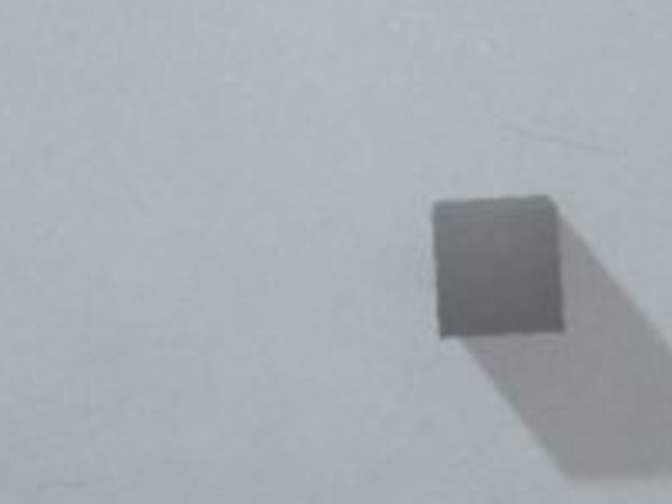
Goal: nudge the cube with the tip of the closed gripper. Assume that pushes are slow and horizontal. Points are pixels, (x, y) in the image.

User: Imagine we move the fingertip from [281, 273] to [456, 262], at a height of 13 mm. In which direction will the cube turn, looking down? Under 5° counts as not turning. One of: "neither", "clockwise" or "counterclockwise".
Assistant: neither
